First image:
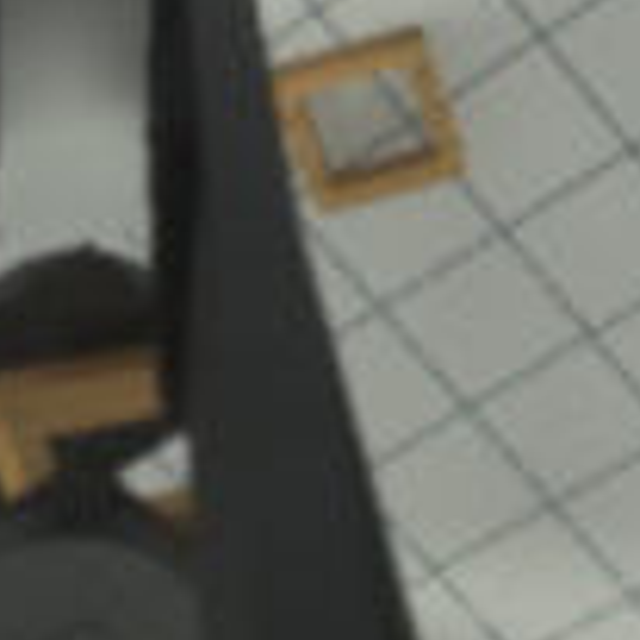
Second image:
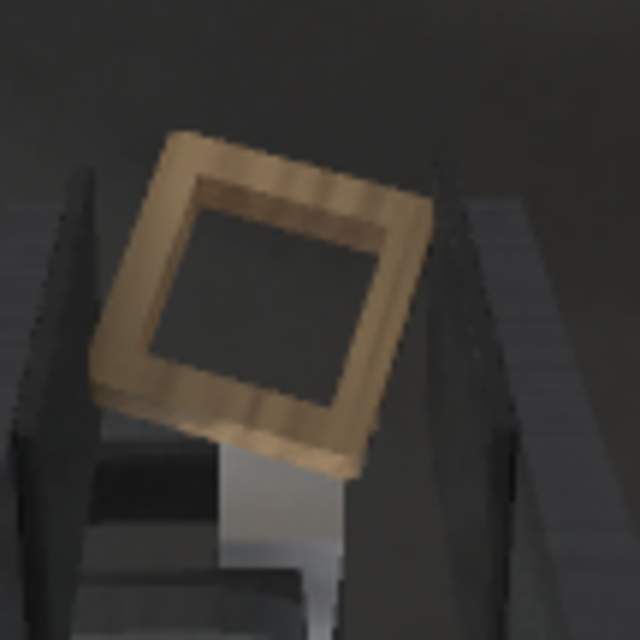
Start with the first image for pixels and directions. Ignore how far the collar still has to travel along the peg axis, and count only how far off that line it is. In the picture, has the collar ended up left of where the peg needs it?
No

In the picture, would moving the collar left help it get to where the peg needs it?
Yes

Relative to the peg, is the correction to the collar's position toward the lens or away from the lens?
Away from the lens

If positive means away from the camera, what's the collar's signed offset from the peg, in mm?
-1.3 mm

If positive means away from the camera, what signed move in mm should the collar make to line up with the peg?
+1.3 mm
